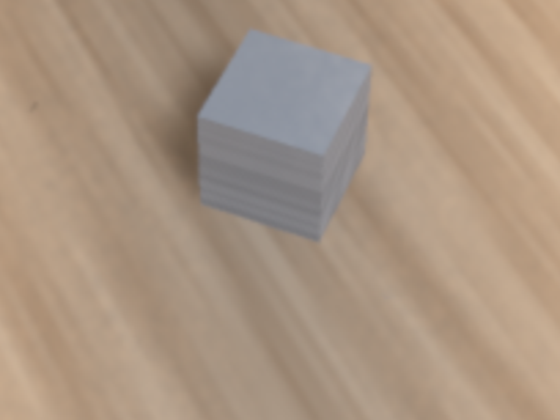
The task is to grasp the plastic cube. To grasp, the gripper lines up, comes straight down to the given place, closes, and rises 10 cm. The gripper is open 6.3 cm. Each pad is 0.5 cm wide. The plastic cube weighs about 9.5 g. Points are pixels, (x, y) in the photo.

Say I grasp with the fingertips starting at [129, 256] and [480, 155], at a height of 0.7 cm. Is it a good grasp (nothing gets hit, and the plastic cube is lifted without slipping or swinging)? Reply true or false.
false
